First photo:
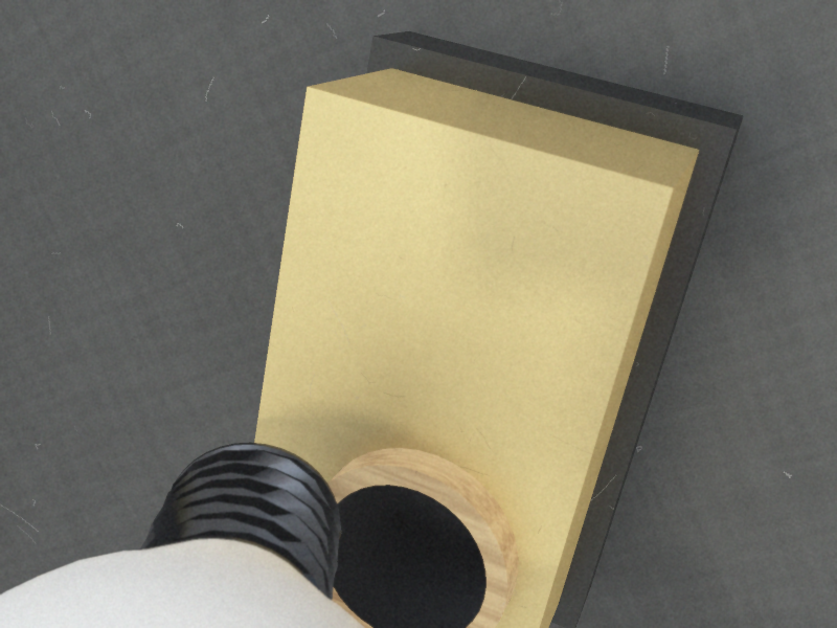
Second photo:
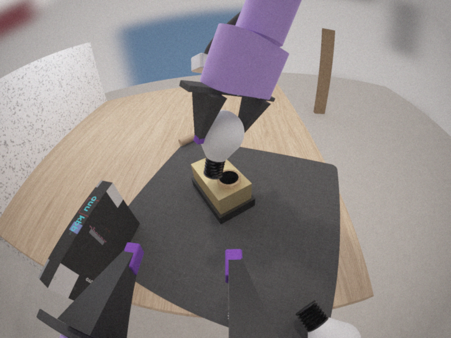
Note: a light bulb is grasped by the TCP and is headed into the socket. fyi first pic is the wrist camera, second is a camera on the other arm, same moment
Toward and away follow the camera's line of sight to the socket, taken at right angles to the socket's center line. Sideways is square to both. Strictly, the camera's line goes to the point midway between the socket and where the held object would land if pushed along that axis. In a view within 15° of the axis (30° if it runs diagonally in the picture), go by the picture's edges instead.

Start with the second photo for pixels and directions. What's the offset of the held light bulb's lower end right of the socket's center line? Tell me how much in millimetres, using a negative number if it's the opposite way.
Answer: -21

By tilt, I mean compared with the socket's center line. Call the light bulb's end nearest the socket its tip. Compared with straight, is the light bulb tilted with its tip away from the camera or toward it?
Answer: It's tilted with its tip toward the camera.

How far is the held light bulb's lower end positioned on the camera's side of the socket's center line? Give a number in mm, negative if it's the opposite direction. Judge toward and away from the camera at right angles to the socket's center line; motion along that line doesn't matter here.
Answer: 3

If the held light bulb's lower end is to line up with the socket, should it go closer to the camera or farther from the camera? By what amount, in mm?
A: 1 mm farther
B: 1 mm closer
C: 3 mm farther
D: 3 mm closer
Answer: C

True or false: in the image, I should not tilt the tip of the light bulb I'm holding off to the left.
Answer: True

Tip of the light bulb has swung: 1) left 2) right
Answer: 1
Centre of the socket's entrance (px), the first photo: (401, 565)
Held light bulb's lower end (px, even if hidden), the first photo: (254, 517)
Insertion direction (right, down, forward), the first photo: [0.36, -0.30, 0.88]
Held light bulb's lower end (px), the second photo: (212, 174)
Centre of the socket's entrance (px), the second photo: (228, 177)
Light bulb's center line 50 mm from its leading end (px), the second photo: (219, 139)
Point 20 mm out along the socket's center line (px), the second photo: (227, 166)
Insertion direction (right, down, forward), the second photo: [0.07, 0.75, 0.66]
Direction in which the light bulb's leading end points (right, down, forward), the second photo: [-0.20, 0.87, 0.46]
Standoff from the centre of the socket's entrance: 11 mm
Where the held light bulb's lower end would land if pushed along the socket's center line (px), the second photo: (213, 180)
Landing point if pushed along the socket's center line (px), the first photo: (290, 482)
